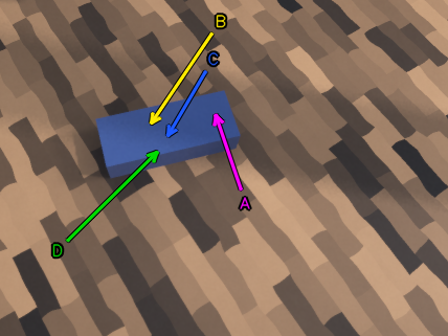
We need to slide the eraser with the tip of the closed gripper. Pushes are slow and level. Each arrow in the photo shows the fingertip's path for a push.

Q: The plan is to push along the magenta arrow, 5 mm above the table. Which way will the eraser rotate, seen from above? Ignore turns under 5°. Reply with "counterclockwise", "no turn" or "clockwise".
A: counterclockwise
